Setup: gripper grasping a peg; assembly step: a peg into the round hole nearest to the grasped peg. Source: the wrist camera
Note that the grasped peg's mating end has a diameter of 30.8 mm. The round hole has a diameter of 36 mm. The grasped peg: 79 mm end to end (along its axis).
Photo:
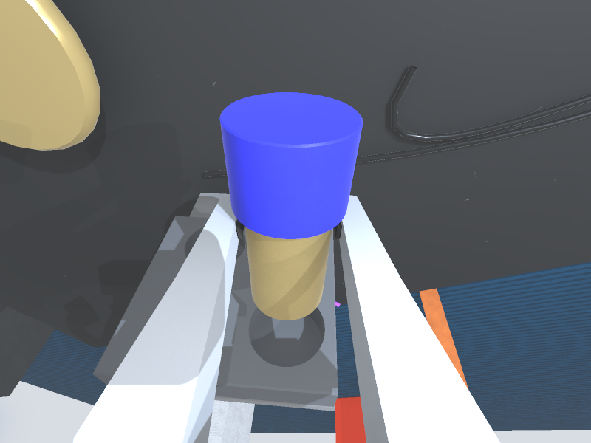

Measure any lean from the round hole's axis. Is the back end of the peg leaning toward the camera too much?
No
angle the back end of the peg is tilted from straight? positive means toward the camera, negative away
-4°
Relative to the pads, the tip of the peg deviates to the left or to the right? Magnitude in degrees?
Left, 2°
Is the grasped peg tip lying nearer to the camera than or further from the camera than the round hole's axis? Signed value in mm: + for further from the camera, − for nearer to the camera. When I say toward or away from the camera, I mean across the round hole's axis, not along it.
6.3
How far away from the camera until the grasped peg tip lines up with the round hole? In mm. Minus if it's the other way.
-6.3
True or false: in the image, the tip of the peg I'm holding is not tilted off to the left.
False
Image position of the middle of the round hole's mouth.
[286, 326]
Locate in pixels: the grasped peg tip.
[287, 291]
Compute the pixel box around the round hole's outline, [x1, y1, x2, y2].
[248, 293, 324, 367]
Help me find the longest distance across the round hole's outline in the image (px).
76 px
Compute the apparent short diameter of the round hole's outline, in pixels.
73 px
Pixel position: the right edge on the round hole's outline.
[324, 325]
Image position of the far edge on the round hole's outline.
[285, 293]
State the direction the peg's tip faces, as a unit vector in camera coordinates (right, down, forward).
[-0.03, 0.77, 0.63]
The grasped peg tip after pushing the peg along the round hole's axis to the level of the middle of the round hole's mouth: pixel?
[287, 314]
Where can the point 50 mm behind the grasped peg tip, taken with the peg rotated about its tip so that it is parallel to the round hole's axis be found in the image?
[285, 206]
